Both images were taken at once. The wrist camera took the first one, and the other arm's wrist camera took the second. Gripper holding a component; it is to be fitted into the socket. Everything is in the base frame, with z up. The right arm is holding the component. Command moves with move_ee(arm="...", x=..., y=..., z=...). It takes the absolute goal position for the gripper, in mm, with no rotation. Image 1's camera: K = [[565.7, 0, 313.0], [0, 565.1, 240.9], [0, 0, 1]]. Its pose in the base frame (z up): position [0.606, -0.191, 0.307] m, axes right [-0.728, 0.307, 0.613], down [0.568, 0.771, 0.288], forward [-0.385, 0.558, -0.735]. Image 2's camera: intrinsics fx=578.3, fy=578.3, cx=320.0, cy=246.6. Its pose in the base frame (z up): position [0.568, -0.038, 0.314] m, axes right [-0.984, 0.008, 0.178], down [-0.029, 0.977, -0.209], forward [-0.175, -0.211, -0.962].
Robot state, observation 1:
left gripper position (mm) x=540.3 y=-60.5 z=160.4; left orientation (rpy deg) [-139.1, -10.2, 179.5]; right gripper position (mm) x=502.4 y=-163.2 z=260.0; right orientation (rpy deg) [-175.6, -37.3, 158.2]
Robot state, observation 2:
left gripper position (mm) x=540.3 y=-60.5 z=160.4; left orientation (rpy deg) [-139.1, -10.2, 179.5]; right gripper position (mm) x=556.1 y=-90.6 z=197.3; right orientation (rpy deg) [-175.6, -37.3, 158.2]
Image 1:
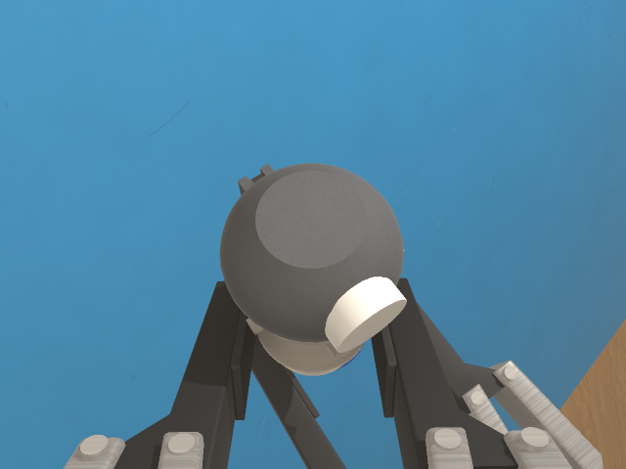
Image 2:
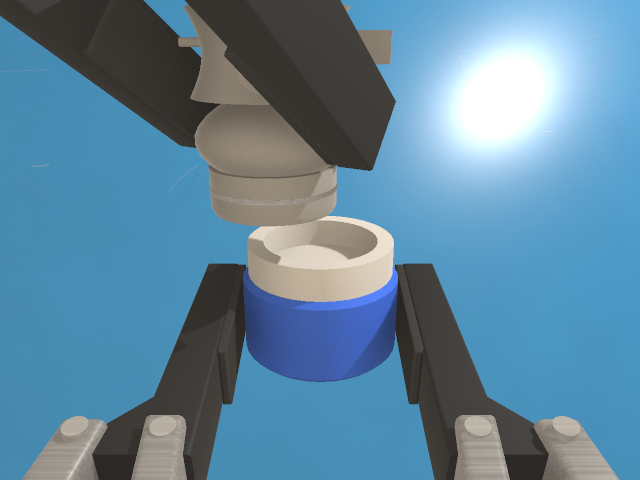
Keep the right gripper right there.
move_ee(arm="right", x=556.1, y=-90.6, z=197.3)
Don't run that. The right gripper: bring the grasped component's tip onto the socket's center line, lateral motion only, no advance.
move_ee(arm="right", x=544.2, y=-97.1, z=189.7)
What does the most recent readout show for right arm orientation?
[-175.6, -37.3, 158.2]
